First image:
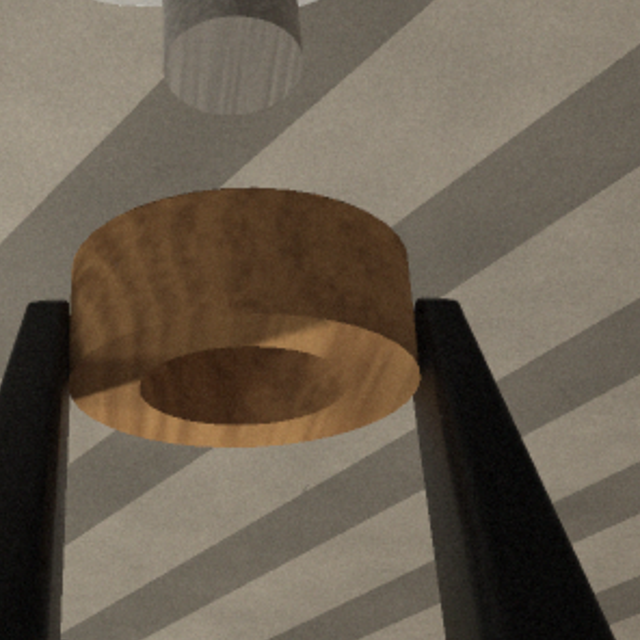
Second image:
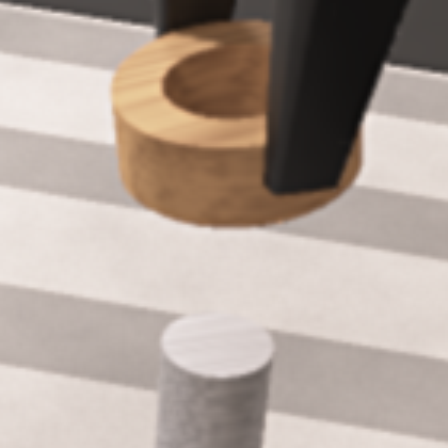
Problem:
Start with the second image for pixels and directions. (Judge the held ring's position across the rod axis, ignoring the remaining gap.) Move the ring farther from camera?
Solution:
No

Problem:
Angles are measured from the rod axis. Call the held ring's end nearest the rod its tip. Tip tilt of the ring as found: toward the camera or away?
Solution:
As found, the tip is tilted 4° away from the camera.

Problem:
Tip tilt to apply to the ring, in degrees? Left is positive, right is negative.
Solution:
+8°

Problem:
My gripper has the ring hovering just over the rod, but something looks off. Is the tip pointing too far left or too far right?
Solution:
Too far right.

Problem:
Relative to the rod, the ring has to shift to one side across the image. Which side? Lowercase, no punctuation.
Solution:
left

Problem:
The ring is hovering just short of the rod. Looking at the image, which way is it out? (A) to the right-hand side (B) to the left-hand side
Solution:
A
